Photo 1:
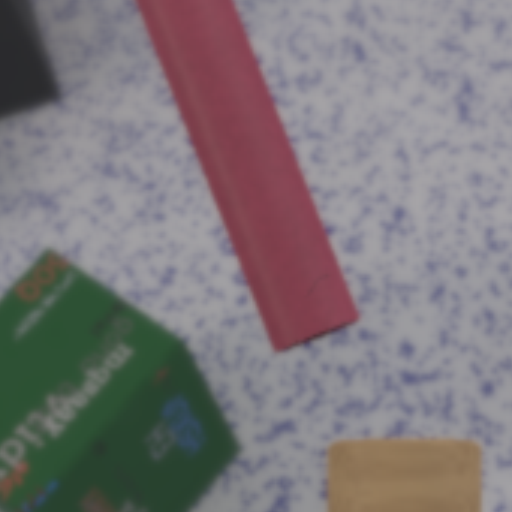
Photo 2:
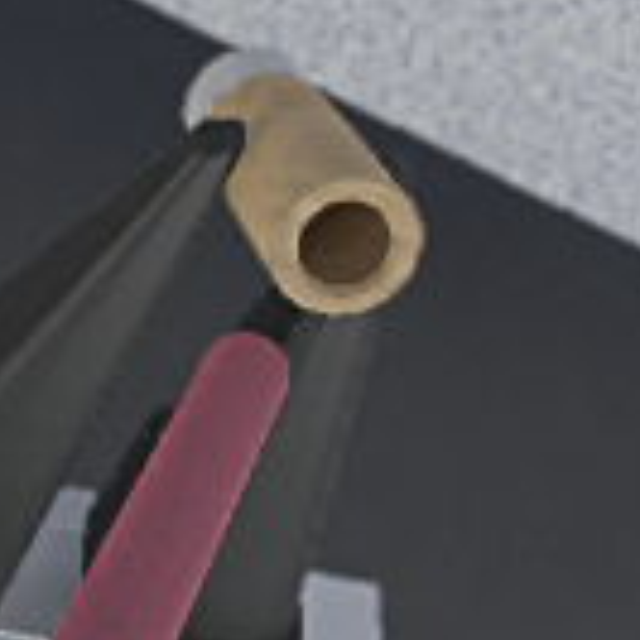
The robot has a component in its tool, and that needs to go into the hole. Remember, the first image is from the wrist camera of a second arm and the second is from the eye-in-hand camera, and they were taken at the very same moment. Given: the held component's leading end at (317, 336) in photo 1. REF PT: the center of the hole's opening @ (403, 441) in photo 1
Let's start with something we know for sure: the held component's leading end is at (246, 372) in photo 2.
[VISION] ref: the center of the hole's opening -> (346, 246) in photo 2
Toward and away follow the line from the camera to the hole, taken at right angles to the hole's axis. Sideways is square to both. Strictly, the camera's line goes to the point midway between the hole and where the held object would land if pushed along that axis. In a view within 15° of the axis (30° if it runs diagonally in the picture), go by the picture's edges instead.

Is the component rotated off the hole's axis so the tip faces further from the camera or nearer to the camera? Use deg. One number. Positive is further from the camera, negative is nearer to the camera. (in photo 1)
5
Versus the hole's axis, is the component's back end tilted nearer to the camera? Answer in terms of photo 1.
yes
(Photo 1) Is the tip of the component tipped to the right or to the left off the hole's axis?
right
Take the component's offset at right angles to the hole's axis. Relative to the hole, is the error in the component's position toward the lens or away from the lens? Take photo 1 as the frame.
Toward the lens
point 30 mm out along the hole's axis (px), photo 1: (400, 64)
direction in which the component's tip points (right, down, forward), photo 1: [0.37, 0.93, -0.05]
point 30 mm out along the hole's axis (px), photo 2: (460, 407)
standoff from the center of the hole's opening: 7.0 mm
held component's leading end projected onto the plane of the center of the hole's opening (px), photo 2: (228, 337)
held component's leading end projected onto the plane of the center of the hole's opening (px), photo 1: (318, 435)
